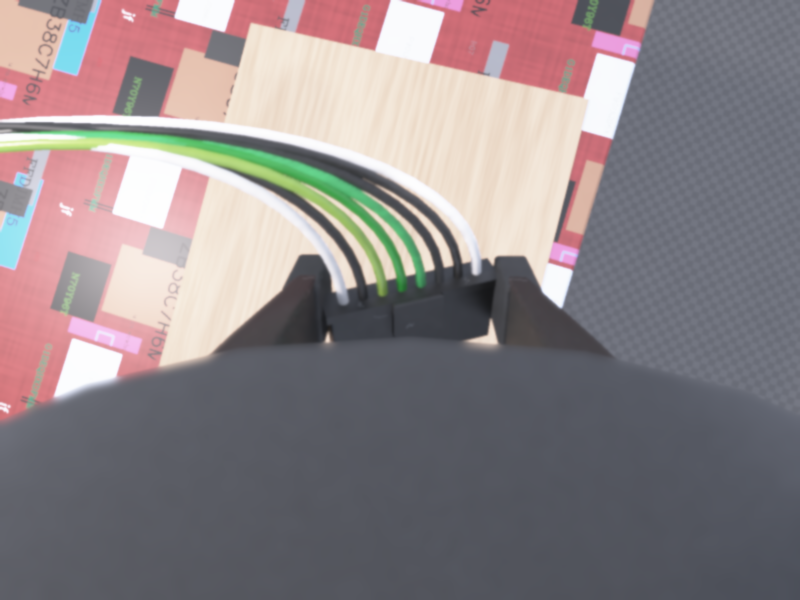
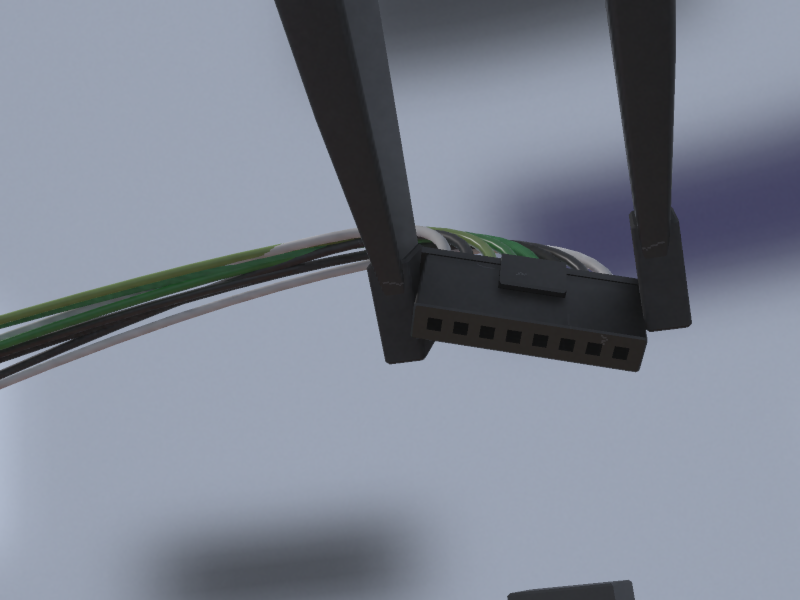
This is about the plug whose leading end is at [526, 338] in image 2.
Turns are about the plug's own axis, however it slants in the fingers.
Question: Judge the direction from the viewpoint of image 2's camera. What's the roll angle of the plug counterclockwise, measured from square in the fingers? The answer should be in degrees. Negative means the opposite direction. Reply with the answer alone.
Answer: -19
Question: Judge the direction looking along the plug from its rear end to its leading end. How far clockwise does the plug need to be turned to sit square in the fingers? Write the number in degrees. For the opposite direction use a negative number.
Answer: 19
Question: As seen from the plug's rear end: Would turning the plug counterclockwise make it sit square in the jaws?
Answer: No
